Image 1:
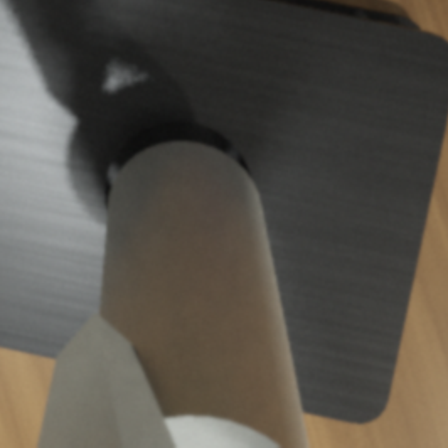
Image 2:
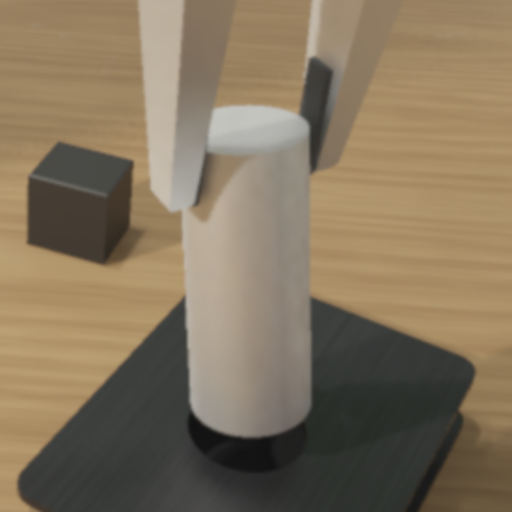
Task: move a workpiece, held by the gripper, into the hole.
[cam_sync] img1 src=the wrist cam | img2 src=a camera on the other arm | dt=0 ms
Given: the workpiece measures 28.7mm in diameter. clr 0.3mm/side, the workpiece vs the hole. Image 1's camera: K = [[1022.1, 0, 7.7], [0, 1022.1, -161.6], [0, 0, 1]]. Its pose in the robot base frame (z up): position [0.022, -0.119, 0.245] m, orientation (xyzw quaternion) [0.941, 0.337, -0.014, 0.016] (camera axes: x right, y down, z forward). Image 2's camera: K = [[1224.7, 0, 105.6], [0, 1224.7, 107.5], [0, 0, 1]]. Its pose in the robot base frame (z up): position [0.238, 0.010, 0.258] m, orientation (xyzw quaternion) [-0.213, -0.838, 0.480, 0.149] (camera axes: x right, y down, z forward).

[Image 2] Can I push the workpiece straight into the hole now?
Not yet. Tilt the workpiece's tail end 7.8 deg right and 7.2 deg toward the camera, pivoting on its leading end. Then slide it straight in.
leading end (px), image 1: (184,212)
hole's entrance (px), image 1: (179,194)
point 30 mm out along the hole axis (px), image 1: (202,260)
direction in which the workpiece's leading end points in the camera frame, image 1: [0.14, -0.17, 0.98]
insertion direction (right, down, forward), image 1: [0.04, -0.02, 1.00]
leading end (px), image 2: (250,400)
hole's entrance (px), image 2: (246,427)
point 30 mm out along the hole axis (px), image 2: (260,332)
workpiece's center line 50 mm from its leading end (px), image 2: (245,213)
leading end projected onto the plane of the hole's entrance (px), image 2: (246,427)
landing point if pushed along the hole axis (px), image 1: (178,195)
